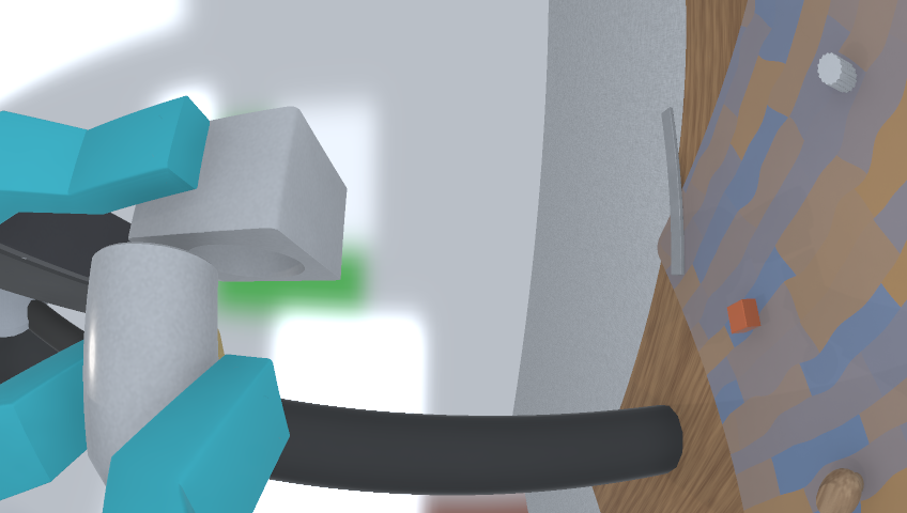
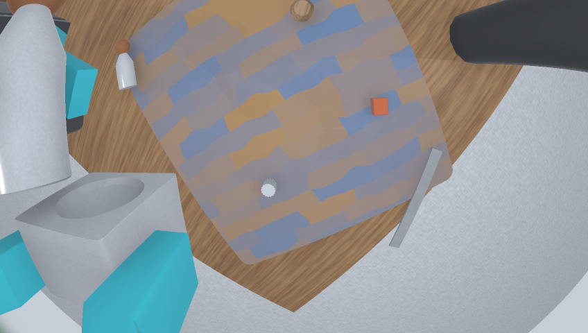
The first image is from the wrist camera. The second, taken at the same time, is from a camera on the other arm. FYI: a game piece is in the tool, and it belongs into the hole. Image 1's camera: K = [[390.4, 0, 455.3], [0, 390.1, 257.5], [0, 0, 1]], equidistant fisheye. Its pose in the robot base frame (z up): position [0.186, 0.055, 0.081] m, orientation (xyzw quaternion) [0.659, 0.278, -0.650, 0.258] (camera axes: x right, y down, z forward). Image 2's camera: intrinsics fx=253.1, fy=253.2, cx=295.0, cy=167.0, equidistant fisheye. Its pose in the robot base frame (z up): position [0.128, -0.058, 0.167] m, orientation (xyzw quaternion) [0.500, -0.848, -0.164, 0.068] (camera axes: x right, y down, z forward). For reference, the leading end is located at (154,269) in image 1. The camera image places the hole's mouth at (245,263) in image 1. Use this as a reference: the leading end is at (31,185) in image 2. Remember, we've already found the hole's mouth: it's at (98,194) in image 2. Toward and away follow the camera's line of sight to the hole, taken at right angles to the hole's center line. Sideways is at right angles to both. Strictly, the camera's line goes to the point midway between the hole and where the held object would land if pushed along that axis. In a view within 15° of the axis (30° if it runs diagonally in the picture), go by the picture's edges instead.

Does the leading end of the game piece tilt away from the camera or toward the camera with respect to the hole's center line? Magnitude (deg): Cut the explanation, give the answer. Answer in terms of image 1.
8° away

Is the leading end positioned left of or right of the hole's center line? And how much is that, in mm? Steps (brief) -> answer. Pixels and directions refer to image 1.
Leading end at (154,269), hole at (245,263)
Gap along the axis ≈ 5.9 mm
Pushed straight in, it lands at (160,239)
Its miss has a component of 88.7 px left
Scale that way ≈ 4.66 px/mm
Offset = 88.7 / 4.66 = 19.0 mm
Final answer: 19.0 mm left

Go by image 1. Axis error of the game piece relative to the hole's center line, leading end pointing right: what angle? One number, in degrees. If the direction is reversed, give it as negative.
-4

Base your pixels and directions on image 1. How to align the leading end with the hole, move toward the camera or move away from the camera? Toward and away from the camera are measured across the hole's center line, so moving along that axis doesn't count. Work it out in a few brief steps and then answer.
Image 1: leading end at (154,269), hole at (245,263)
Image 2: leading end at (31,185), hole at (98,194)
Let g be the gap along the axis, d the offset away from image 1's camera, and s the offset to the right in image 1
s ≈ -19.0 mm
In image 1 it looks 3.4 mm out along the axis: 0.97 g + 0.24 d + 0.03 s = 3.4
In image 2 it looks 7.6 mm out along the axis: 0.95 g - 0.31 d + 0.02 s = 7.6
Solving: g = 6.0 mm, d = -7.5 mm
Final answer: Away

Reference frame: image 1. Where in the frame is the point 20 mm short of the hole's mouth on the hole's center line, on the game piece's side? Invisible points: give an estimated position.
(238,357)

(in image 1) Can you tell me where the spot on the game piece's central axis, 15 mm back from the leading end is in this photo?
(150,350)

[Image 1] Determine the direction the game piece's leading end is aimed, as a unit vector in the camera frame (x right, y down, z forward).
[-0.17, -0.93, 0.34]

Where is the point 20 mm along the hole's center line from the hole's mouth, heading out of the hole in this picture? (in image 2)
(84,117)

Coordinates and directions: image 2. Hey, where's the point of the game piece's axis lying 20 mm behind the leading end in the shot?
(24,109)

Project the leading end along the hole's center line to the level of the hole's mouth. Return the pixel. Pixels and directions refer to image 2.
(38,205)

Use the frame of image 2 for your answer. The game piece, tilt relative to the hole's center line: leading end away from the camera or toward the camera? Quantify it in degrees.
8° toward

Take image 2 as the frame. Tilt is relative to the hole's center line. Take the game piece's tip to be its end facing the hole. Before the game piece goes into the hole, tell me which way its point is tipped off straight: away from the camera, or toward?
Toward

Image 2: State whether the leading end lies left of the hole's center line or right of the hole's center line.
Left

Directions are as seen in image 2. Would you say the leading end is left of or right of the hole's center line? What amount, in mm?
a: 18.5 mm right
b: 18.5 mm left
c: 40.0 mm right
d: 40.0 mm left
b
